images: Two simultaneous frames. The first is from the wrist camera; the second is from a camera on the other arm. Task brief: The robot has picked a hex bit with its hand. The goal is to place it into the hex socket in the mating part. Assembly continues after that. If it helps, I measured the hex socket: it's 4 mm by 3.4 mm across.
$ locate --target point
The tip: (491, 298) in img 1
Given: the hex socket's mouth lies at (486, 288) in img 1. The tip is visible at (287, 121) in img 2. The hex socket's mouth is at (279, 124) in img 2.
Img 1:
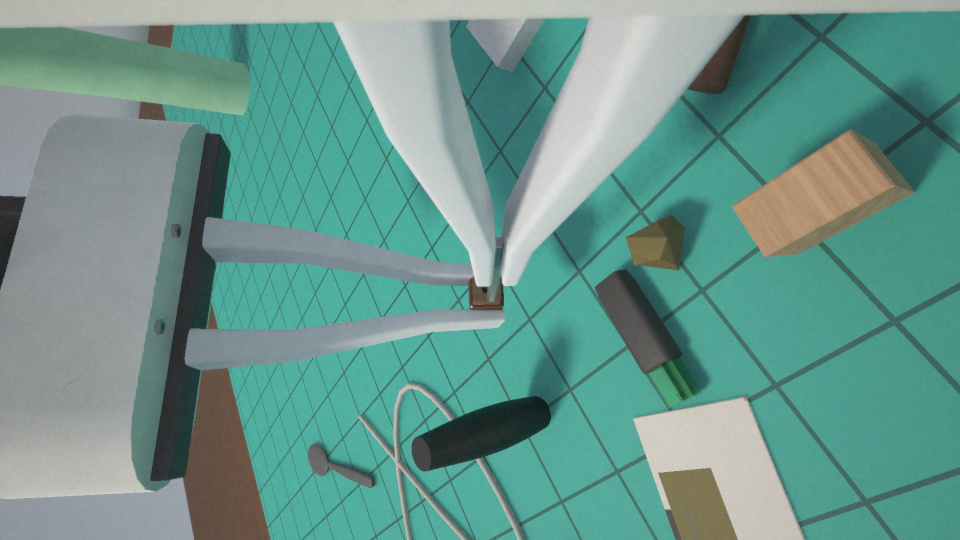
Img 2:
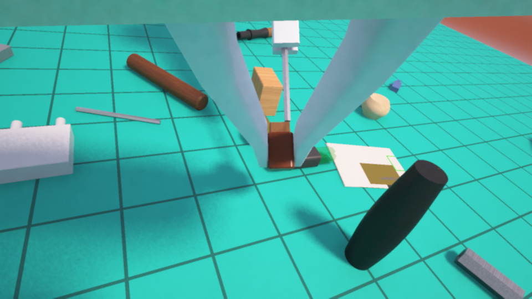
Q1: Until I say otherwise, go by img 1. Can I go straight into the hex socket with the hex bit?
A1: Not yet. Move the hex bit 2.2 mm left and 4.3 mm to the far side. Then slide it straight in.
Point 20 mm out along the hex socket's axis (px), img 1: (488, 272)
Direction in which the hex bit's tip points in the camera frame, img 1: [-0.01, 0.31, 0.95]
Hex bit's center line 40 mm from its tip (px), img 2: (284, 53)
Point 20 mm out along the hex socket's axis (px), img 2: (278, 89)
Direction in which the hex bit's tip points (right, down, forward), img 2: [0.02, 0.98, -0.18]
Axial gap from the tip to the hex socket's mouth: 2.2 mm
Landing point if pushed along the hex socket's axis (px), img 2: (287, 125)
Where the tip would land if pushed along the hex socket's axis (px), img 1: (491, 299)
